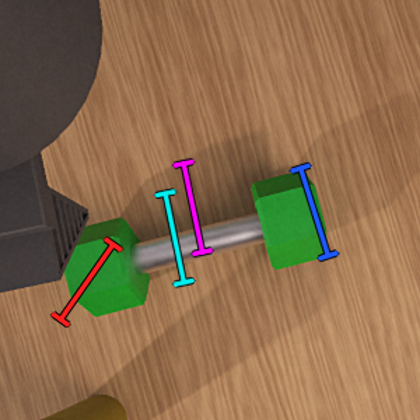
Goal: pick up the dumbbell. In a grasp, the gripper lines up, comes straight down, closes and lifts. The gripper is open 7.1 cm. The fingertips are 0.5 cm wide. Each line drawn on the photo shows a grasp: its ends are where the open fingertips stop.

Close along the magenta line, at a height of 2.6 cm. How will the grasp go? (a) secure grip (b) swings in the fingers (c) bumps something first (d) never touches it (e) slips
c
